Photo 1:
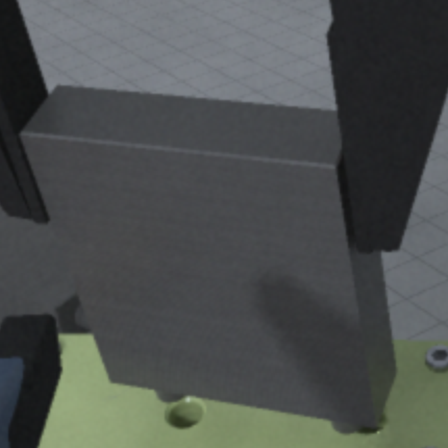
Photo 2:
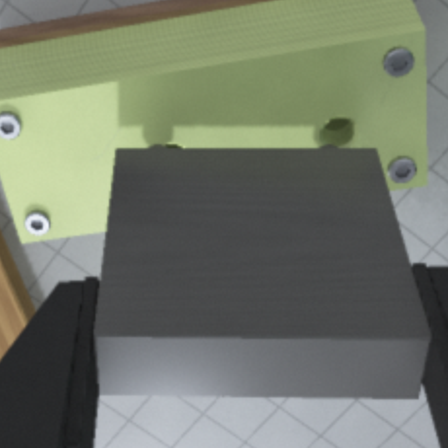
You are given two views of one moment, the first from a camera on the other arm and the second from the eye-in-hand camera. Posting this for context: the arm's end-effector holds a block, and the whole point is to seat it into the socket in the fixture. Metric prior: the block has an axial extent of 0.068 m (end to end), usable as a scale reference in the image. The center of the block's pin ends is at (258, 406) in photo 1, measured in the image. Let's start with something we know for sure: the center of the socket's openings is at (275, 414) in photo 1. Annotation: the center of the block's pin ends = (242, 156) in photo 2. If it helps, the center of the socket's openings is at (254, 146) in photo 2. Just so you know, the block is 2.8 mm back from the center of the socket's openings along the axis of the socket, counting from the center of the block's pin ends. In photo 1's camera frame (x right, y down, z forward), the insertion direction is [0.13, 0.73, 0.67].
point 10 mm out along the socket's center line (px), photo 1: (267, 380)
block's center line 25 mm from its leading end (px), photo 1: (235, 316)
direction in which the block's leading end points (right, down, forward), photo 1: [0.13, 0.73, 0.67]
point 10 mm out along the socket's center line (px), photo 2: (256, 170)
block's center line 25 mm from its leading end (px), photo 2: (247, 220)
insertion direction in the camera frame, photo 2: [0.05, -0.64, 0.77]
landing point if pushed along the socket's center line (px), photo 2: (241, 150)
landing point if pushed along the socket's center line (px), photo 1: (261, 416)

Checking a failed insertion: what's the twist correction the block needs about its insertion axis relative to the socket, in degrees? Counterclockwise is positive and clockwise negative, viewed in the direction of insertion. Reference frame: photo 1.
9.9°

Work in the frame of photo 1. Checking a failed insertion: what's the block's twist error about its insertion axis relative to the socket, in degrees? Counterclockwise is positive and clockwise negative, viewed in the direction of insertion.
-9.9°

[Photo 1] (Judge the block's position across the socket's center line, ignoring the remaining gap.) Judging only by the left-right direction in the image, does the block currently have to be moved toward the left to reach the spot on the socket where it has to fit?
No

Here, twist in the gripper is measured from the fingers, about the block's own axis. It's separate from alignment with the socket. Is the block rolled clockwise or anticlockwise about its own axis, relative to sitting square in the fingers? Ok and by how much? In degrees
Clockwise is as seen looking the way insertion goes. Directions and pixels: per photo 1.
3.2° clockwise

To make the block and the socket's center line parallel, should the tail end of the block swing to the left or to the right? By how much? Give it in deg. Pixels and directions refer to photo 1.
0.0°

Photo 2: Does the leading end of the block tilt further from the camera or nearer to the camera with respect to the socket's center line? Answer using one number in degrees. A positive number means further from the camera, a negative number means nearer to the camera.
0.0
